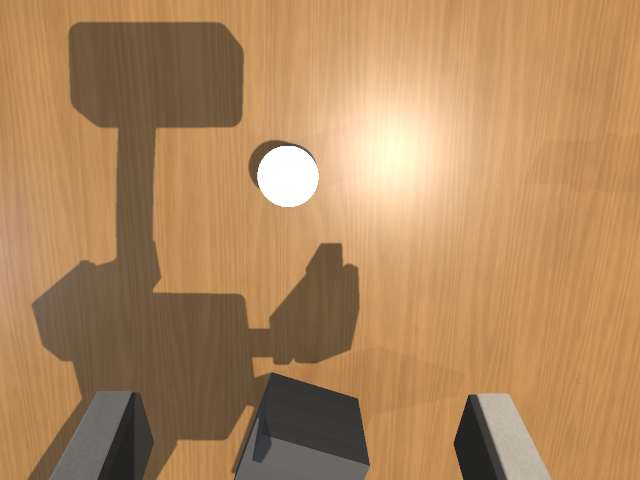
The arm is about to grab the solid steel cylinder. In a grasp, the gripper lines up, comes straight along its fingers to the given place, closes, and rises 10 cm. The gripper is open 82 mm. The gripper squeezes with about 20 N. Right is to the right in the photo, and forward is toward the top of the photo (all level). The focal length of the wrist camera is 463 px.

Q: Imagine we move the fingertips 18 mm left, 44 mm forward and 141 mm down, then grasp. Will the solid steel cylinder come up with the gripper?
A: Yes
